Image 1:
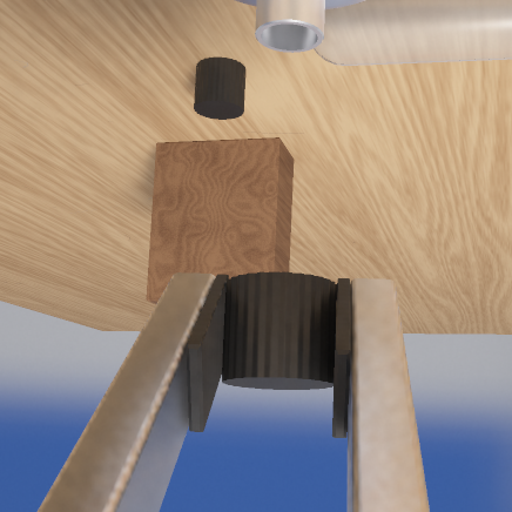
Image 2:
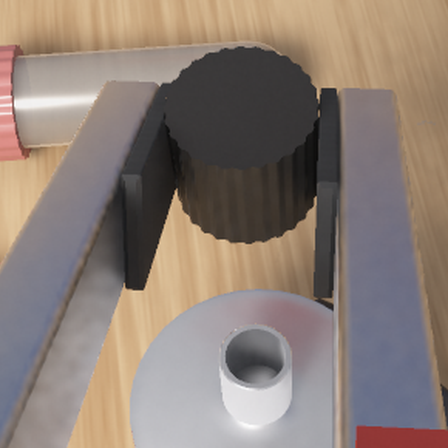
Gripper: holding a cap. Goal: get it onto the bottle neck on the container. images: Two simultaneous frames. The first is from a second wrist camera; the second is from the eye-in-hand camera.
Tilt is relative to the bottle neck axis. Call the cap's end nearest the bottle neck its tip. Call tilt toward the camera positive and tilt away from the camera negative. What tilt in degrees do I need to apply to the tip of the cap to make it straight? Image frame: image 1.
+2°
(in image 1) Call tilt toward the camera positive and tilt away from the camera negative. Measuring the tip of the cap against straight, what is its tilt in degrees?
-2°
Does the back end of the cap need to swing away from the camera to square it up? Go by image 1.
Yes
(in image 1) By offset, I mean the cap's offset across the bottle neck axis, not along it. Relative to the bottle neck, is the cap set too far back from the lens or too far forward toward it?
Too far back from the lens, 3 mm.
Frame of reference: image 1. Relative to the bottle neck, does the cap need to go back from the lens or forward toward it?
Forward toward the lens, 3 mm.
